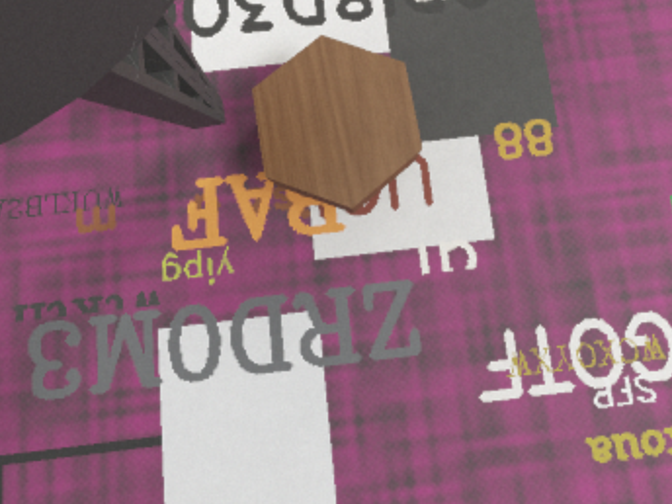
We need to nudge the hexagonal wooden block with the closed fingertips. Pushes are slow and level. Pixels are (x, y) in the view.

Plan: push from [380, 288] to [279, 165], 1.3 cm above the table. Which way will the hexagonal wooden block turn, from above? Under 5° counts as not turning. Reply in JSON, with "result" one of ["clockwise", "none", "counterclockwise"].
{"result": "clockwise"}
